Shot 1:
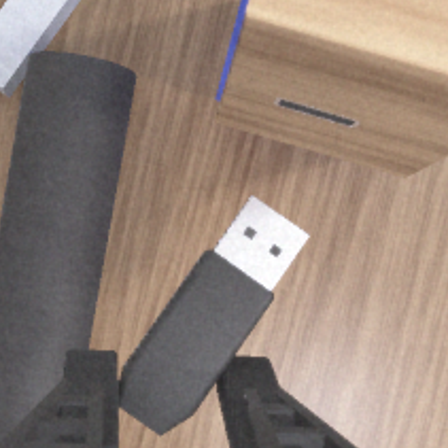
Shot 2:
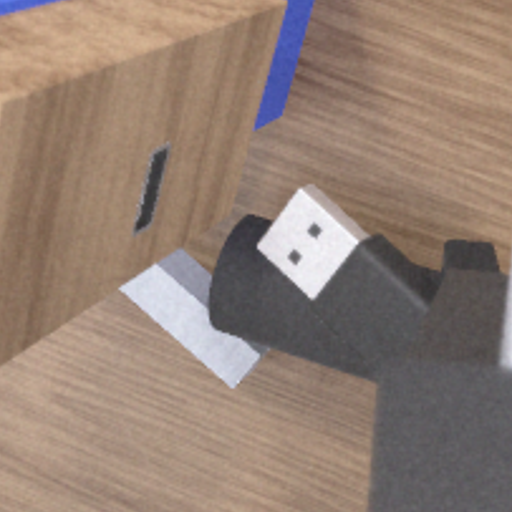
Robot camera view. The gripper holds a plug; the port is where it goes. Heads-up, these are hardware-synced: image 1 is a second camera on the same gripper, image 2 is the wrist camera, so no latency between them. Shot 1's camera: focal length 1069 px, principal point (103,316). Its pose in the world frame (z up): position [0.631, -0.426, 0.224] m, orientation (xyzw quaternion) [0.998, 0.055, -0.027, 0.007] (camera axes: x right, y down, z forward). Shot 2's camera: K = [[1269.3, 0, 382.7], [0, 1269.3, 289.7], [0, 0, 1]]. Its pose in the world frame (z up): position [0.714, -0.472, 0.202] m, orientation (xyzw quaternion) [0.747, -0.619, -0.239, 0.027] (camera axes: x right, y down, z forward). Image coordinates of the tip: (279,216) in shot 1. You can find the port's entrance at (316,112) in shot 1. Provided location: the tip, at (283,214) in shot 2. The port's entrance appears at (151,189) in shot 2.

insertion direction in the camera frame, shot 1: [0.29, -0.96, -0.03]
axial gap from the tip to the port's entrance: 16.7 mm
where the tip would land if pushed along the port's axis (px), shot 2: (184,171)
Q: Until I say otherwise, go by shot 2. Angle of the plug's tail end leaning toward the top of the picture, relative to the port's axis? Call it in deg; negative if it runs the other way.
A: -19
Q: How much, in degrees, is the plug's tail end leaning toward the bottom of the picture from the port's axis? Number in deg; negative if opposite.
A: 19
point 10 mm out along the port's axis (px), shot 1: (298,172)
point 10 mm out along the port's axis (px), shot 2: (213,217)
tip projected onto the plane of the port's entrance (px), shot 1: (307,123)
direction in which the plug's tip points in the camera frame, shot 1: [0.58, -0.81, 0.07]
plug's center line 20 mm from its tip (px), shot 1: (212,311)
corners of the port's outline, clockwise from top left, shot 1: (281,99), (356,121), (350,126), (277,104)
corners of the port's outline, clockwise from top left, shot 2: (152,154), (168,146), (150,223), (133,233)
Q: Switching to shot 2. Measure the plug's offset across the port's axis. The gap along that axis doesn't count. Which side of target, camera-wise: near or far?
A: Far.
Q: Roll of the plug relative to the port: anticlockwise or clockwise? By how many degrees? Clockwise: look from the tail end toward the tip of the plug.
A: clockwise, 3°
